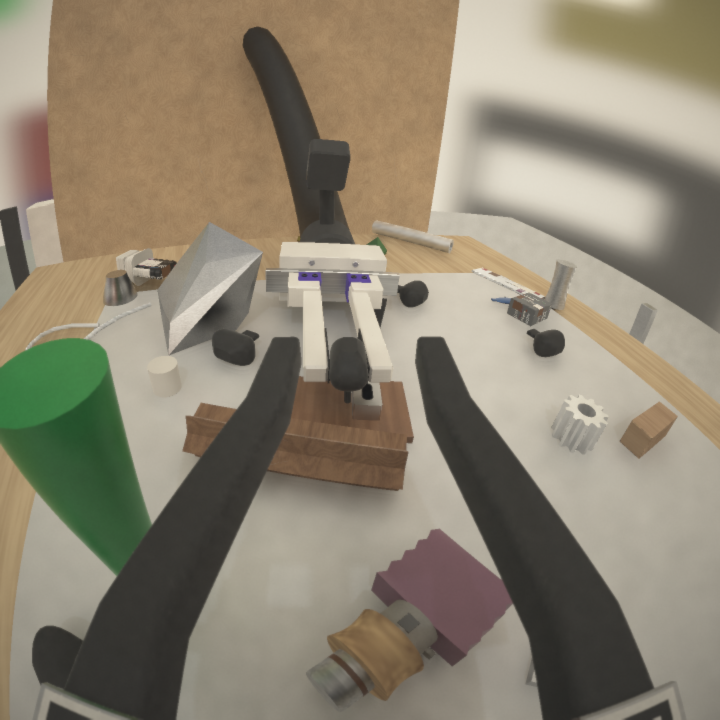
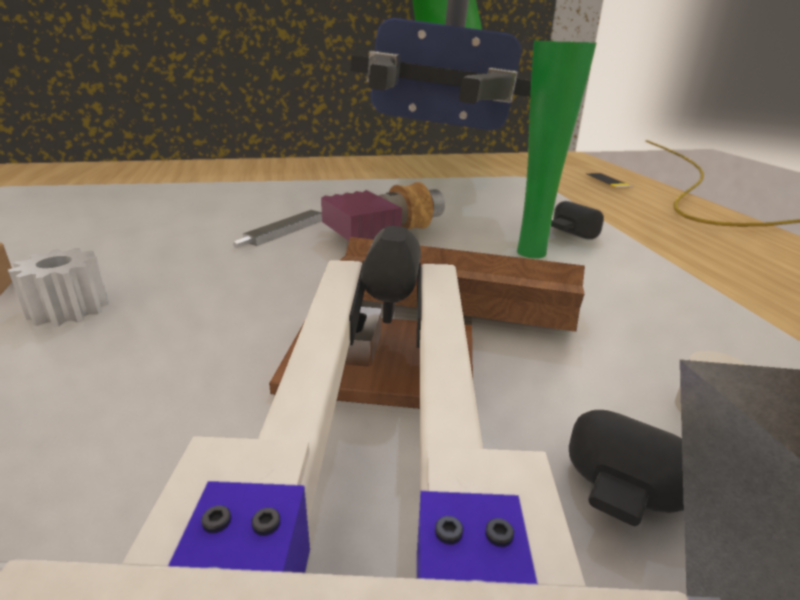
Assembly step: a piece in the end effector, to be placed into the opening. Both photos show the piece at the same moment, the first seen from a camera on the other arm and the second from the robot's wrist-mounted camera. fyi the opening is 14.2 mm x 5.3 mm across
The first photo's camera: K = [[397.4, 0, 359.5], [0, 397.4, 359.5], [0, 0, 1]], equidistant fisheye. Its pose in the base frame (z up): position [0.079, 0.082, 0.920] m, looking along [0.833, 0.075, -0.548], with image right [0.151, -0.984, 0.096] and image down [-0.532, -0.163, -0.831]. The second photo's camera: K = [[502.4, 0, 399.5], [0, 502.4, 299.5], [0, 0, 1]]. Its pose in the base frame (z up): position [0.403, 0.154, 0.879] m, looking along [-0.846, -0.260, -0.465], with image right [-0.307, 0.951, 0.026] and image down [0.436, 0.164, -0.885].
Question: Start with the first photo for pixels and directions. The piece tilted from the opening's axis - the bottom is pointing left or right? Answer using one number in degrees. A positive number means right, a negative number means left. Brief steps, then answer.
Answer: Bottom at (347, 396)
30 mm back along its center line: (348, 349)
If it were straight, that would be at (351, 349)
The difference has a component of 3.0 px left
At about 2.0 px/mm, that's 3.0 / 2.0 = 1.5 mm
Its tail end leans asin(1.5 / 30) = 3° that way, so its bottom points right
Answer: 3
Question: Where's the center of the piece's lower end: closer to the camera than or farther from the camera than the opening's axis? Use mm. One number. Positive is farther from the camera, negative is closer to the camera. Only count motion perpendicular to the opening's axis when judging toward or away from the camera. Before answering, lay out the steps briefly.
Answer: The first photo: bottom at (347, 396), opening at (367, 391)
The second photo: bottom at (388, 315), opening at (356, 322)
Let g be the gap along the axis, d the offset away from the first photo's camera, and s the offset to the right in the first photo
s ≈ -10.5 mm
In the first photo it looks -4.2 mm out along the axis: 0.79 g + 0.61 d + 0.02 s = -4.2
In the second photo it looks 2.3 mm out along the axis: 0.86 g - 0.48 d + 0.15 s = 2.3
Solving: g = 0.5 mm, d = -7.2 mm
Answer: -7.2
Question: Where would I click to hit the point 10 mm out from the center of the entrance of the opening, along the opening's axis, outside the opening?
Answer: (369, 376)
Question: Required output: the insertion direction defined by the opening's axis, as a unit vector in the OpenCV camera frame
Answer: [-0.10, 0.83, 0.55]
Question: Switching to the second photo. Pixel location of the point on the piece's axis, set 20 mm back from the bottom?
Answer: (392, 267)
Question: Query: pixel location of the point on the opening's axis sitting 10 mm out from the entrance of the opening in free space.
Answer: (355, 298)
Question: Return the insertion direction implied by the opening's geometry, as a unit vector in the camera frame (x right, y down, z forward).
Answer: [-0.03, 0.88, 0.47]
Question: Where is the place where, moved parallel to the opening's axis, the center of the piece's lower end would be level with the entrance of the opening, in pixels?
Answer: (388, 316)
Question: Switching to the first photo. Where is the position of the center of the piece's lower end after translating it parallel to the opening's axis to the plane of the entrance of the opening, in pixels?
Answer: (347, 397)
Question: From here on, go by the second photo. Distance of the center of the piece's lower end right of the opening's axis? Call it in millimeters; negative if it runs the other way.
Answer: 12.0
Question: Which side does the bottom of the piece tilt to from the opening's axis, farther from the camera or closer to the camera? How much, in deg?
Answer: 0°
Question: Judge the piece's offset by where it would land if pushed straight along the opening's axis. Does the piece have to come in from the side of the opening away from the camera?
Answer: Yes
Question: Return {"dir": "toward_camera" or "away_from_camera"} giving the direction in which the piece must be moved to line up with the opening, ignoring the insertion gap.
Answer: {"dir": "toward_camera"}
